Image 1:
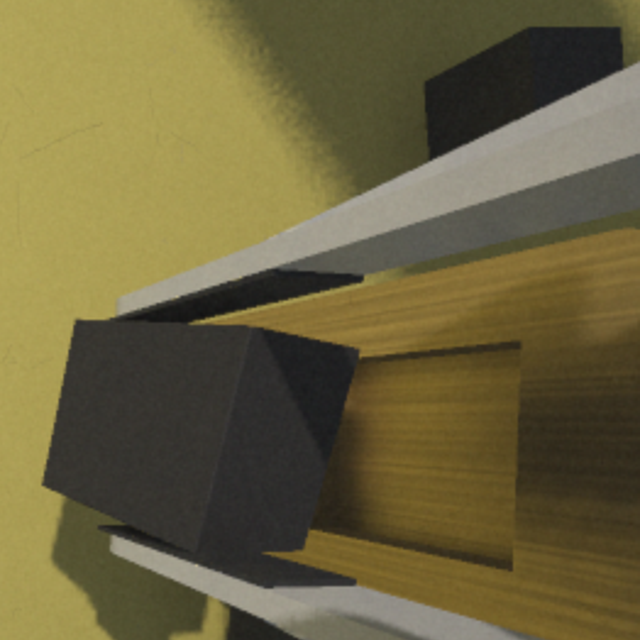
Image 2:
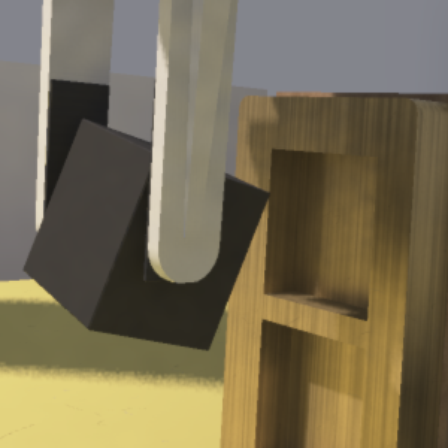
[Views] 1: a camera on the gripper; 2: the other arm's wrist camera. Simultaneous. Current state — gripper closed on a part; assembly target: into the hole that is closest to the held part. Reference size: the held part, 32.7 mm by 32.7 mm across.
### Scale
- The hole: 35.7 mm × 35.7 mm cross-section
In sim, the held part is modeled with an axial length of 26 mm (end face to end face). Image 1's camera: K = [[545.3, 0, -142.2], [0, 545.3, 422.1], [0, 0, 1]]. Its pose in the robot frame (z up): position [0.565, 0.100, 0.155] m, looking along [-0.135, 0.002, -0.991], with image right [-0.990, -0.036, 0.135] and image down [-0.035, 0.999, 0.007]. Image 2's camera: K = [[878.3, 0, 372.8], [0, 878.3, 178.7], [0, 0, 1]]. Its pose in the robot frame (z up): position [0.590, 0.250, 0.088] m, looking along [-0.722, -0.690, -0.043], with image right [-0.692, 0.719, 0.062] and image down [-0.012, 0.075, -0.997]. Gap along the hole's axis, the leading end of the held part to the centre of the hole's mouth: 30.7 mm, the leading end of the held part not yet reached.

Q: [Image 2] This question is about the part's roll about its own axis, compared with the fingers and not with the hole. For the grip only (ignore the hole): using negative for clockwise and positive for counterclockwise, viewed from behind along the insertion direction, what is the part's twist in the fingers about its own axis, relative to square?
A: -11°

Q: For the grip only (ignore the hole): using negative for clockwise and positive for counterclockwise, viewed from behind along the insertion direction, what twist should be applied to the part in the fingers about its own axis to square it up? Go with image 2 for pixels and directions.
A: 11°

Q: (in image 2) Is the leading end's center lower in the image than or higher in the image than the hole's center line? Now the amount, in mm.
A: 2.5 mm lower

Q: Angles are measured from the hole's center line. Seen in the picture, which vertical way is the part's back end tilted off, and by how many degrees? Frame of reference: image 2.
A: Up, 15°

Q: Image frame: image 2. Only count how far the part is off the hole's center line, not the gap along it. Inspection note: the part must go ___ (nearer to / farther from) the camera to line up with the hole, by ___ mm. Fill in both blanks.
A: Nearer to, 2.8 mm

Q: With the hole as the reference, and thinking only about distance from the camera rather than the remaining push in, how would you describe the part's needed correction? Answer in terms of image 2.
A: Closer to the camera

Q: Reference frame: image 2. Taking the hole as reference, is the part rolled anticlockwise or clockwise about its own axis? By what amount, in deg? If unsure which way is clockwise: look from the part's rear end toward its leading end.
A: 10° clockwise
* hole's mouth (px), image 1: (389, 449)
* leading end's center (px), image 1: (229, 430)
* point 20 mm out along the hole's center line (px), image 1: (294, 446)
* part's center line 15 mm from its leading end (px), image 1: (172, 425)
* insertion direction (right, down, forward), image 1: [0.99, 0.04, 0.14]
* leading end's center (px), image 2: (198, 247)
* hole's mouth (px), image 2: (316, 230)
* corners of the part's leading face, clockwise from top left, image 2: (189, 156), (271, 193), (209, 351), (134, 294)
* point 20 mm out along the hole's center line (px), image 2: (247, 232)
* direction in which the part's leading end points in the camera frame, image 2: [0.68, 0.27, 0.68]
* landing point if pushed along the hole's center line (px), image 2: (309, 241)
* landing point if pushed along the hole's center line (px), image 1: (373, 436)

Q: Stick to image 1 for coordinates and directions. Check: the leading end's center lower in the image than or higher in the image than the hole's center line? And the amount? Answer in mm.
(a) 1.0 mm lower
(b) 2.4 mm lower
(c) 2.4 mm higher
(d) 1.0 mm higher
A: c

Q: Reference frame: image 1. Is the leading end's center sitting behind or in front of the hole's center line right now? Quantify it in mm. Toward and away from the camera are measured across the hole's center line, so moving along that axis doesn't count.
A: 2.9 mm behind

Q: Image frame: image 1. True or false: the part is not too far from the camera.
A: False

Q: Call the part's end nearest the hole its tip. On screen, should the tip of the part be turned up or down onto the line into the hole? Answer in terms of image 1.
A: up
